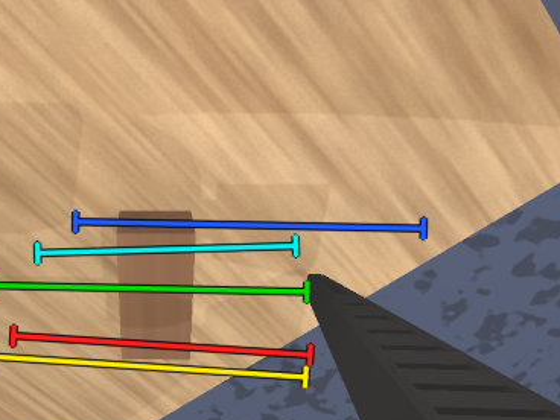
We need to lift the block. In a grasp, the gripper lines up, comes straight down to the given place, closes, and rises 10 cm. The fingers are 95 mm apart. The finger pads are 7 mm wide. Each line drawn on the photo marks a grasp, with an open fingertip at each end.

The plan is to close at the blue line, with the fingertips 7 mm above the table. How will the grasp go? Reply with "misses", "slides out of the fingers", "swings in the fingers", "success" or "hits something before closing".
slides out of the fingers
